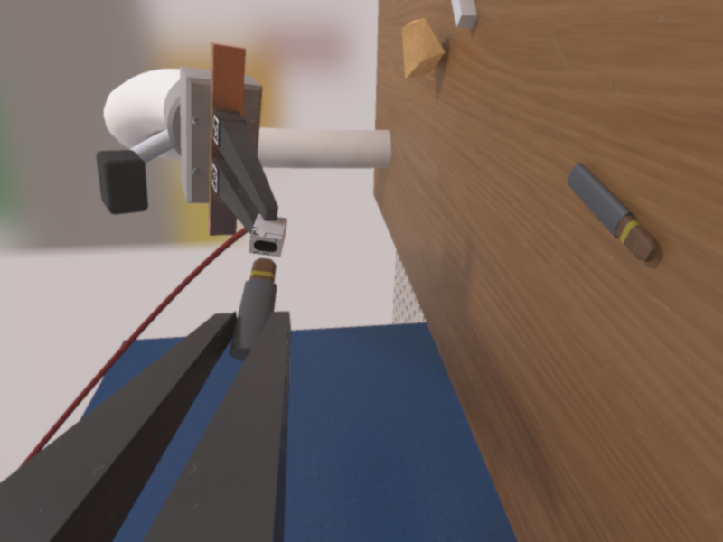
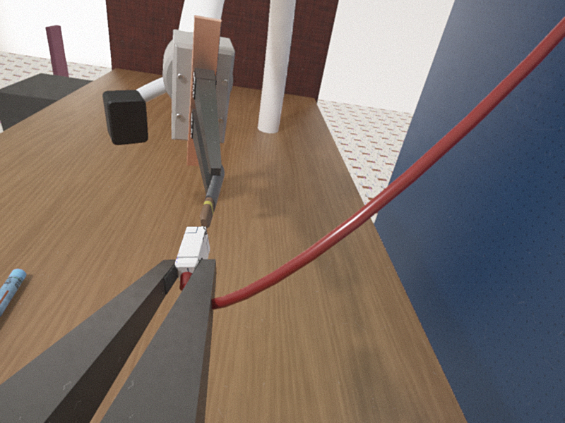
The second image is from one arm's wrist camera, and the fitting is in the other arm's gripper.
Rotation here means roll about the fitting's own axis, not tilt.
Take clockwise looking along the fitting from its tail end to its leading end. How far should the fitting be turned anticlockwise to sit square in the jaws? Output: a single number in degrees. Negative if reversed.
13.6
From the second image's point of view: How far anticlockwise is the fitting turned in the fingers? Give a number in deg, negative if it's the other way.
13.6
